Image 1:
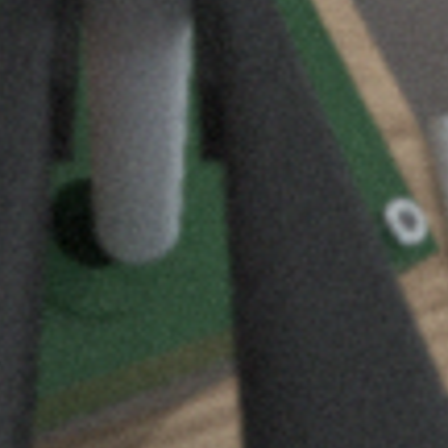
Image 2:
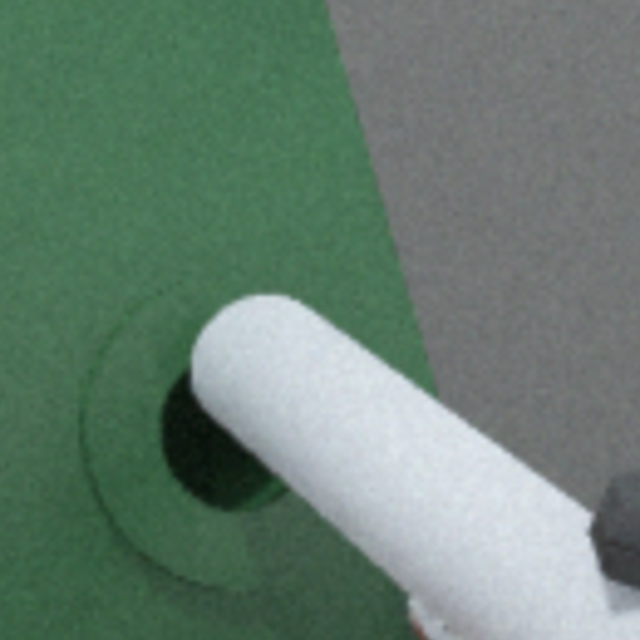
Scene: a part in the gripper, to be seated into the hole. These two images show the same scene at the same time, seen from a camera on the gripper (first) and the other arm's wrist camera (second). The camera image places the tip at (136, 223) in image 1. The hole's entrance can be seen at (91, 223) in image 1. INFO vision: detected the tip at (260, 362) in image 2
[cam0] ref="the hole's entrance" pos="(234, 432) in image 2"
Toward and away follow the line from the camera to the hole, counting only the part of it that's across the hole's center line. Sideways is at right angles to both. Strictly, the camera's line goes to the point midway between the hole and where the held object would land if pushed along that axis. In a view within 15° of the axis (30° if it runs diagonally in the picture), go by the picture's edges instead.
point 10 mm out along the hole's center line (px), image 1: (121, 193)
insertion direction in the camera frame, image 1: [-0.41, 0.50, 0.77]
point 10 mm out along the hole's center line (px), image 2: (296, 423)
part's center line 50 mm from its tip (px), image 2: (570, 614)
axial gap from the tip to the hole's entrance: 2.4 mm
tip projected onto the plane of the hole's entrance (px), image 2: (245, 365)
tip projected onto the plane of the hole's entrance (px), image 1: (129, 230)
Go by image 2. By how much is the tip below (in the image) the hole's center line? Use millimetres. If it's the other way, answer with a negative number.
-5.1
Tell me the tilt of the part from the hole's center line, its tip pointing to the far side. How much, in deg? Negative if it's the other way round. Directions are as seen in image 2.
9
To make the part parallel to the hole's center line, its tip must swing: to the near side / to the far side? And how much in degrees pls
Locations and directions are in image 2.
near side, 9 degrees
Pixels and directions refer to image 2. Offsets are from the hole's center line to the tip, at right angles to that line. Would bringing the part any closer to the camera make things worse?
No
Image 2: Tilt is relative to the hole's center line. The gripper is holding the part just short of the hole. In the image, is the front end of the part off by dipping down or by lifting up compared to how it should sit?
up
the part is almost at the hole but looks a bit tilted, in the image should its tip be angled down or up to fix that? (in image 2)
its tip should be angled down.
